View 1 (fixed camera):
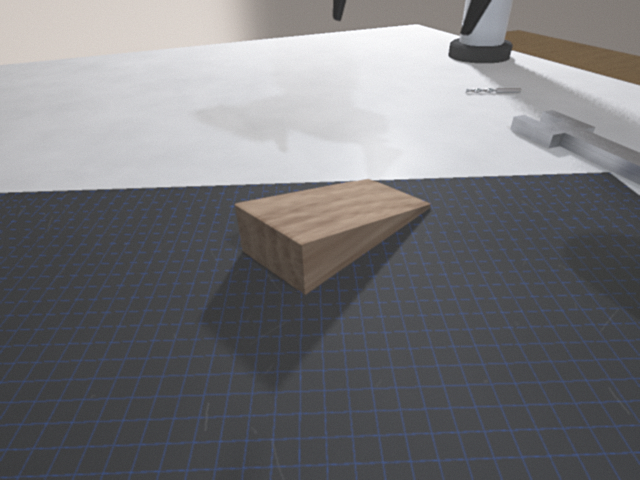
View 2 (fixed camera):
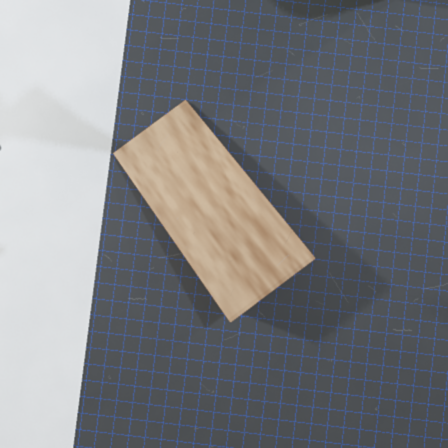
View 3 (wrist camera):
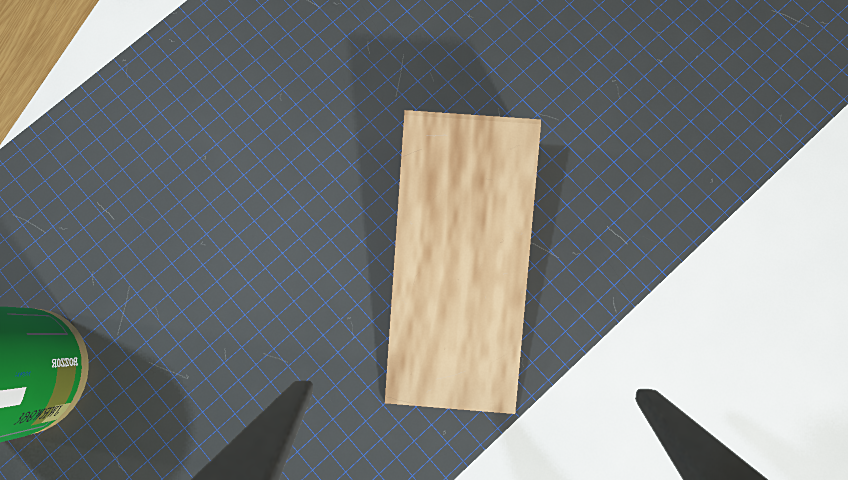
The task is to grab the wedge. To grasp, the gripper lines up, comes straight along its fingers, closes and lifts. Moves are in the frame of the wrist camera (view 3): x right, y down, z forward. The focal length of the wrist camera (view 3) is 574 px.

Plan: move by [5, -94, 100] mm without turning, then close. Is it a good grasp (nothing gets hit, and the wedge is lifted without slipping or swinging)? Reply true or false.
false

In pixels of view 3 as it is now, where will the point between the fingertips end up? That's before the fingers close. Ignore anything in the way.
[464, 97]

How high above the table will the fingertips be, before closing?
26 mm

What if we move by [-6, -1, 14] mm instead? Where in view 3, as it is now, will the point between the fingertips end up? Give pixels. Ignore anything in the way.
[444, 372]

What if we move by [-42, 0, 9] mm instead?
[305, 382]

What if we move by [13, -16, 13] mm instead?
[521, 318]

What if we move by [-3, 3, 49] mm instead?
[452, 359]
